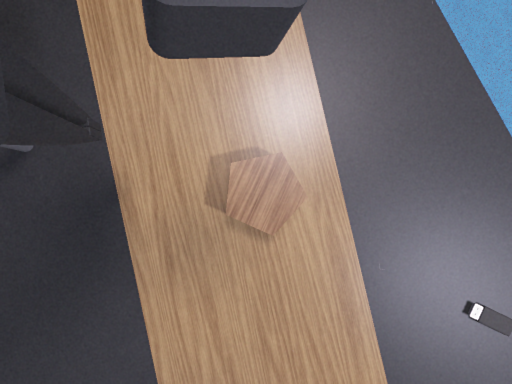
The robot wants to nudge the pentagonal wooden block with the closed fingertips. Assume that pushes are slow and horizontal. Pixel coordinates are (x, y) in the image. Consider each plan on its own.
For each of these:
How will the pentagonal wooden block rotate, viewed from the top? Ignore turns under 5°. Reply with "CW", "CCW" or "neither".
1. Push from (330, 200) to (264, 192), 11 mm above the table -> neither
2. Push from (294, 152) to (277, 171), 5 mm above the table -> neither
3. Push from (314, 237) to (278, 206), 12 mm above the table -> neither
